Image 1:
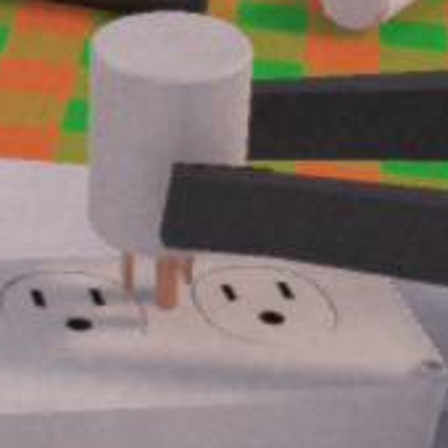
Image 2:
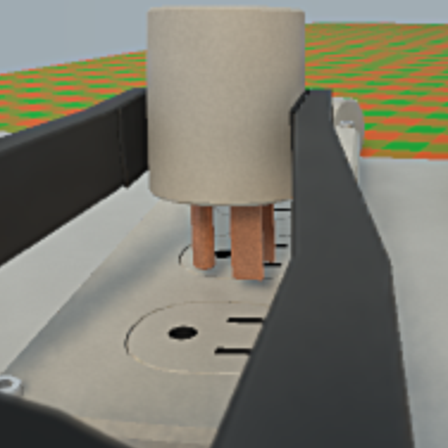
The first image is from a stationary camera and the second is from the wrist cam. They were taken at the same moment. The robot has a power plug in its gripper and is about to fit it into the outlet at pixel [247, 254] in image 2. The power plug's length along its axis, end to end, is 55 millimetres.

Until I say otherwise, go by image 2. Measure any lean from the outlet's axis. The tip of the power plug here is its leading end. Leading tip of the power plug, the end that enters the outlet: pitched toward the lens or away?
Toward the lens

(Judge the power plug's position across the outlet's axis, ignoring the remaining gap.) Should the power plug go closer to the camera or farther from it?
Farther

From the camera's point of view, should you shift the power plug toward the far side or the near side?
The far side

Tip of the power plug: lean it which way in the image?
Right

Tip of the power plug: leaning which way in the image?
Left

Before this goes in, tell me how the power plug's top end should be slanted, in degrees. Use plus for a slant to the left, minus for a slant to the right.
+2°

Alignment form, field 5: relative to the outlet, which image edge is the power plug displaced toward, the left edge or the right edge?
Left edge

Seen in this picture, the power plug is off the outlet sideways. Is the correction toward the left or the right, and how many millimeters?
Toward the right, 3.9 mm

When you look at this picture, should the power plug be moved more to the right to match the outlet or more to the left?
right
